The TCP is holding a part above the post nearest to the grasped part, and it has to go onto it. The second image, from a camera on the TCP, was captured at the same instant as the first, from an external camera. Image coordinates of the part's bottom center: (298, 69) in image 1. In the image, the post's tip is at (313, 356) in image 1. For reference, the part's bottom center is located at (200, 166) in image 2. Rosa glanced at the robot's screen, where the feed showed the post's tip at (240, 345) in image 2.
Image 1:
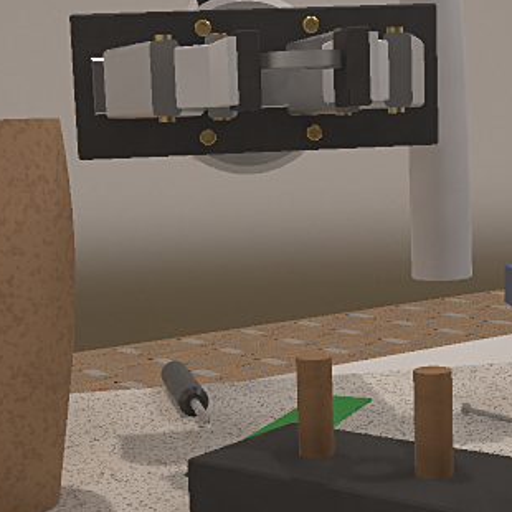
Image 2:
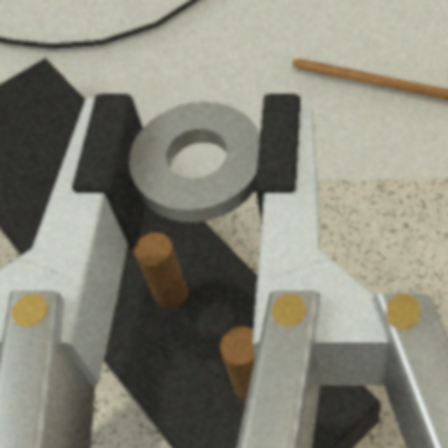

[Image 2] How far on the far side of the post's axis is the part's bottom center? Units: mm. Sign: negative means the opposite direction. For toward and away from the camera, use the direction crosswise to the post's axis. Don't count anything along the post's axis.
+0.3
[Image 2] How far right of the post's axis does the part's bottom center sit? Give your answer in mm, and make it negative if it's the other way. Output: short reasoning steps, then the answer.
Bottom at (200, 166), post at (240, 345)
Gap along the axis ≈ 73.8 mm
Pushed straight on, it lands at (247, 342)
Its miss has a component of 7.3 px right
Scale that way ≈ 4.29 px/mm
Offset = 7.3 / 4.29 = 1.7 mm
Answer: +1.7
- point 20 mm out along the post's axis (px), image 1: (311, 280)
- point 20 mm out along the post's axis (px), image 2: (230, 309)
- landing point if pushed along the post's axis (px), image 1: (308, 357)
